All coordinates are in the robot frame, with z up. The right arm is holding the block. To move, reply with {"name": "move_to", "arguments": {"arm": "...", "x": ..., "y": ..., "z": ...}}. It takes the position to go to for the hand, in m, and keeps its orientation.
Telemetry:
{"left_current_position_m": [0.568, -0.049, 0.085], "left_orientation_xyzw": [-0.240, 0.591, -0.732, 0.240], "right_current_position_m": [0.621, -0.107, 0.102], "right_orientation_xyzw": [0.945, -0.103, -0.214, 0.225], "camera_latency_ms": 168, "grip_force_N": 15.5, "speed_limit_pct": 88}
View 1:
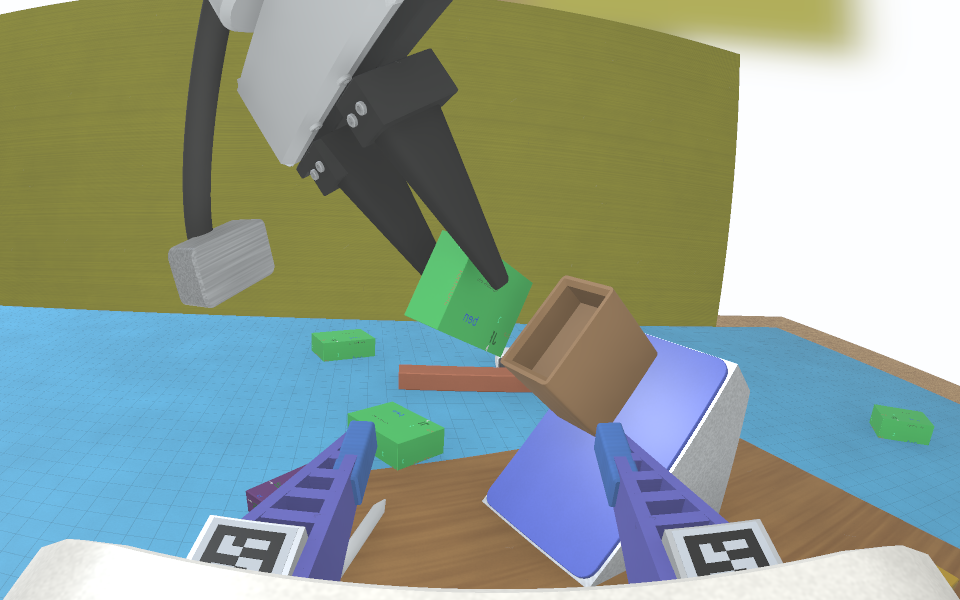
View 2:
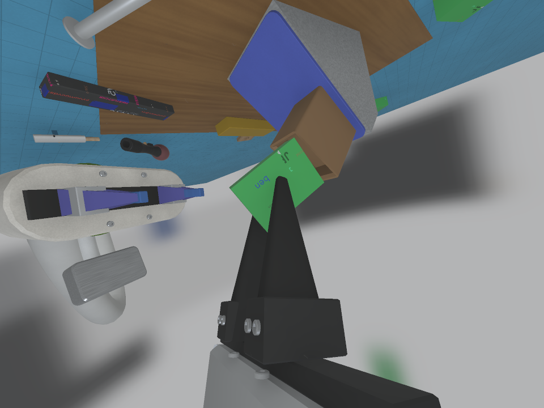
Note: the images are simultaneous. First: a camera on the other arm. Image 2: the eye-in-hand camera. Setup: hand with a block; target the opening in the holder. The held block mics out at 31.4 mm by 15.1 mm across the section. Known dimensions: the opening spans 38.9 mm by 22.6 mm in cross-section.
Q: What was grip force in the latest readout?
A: 15.5 N
